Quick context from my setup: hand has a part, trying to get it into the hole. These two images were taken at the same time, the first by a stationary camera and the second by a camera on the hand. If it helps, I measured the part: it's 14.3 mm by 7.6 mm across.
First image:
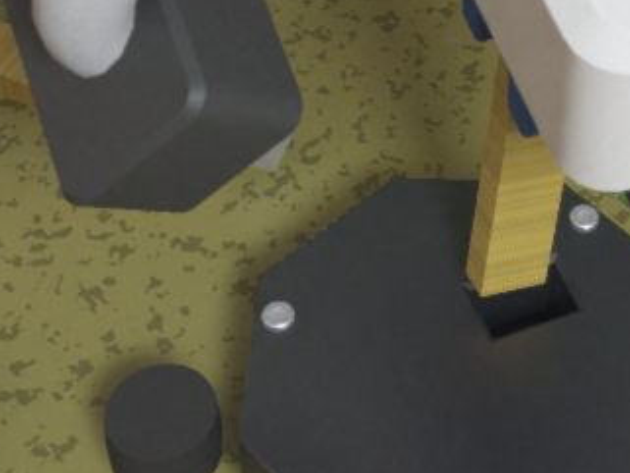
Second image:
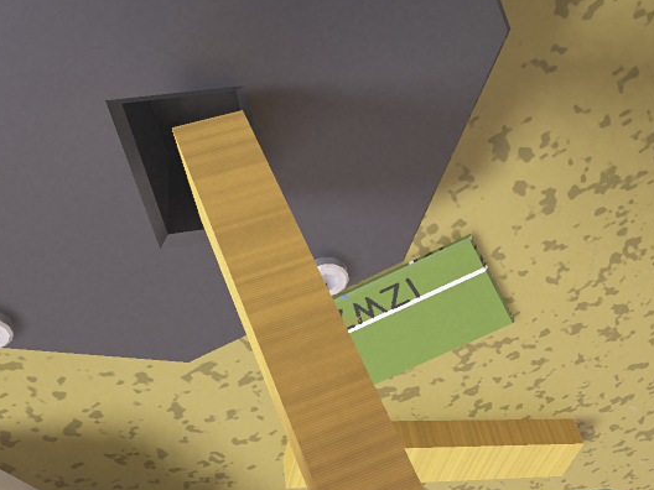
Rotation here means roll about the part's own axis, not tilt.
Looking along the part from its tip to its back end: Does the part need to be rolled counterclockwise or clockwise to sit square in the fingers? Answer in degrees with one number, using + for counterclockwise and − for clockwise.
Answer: -3.2

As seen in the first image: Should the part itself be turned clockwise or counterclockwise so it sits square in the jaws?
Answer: counterclockwise

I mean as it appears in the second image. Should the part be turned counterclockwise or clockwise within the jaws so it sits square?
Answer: counterclockwise

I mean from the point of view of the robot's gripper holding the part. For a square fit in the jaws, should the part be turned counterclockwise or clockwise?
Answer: counterclockwise
